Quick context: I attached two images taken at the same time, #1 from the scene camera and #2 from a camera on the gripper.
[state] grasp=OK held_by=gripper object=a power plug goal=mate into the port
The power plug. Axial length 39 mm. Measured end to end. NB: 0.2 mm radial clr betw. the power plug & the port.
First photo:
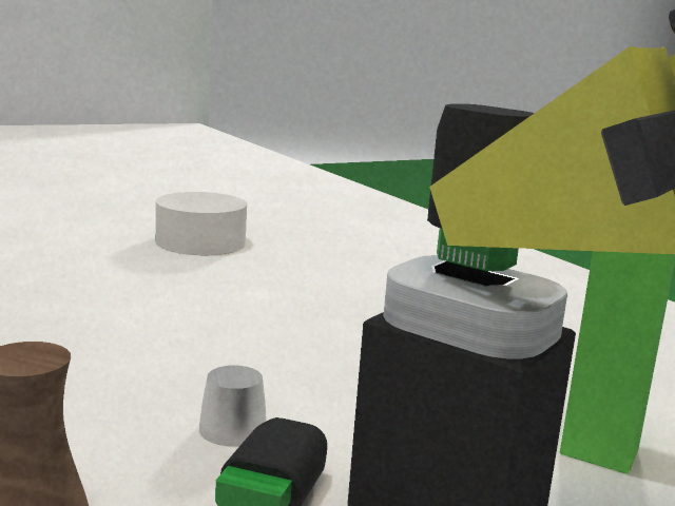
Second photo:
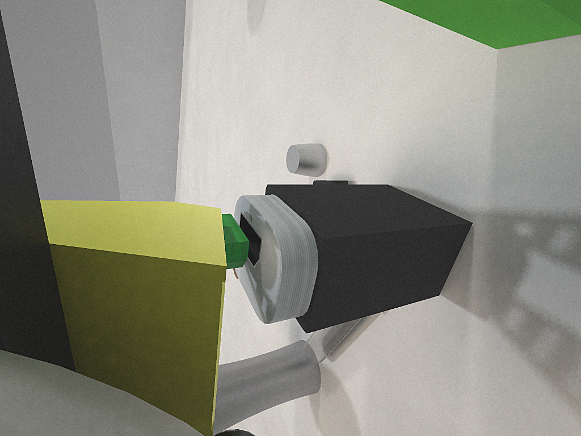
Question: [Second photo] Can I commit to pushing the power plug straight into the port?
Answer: Yes. It's lined up and straight, so push it straight in.
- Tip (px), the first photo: [472, 261]
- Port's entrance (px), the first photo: [470, 274]
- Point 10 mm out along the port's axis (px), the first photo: [474, 236]
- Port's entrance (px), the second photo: [248, 240]
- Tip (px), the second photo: [238, 241]
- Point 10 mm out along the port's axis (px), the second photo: [218, 243]
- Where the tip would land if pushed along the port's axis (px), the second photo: [248, 240]
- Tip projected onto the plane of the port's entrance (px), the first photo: [470, 274]
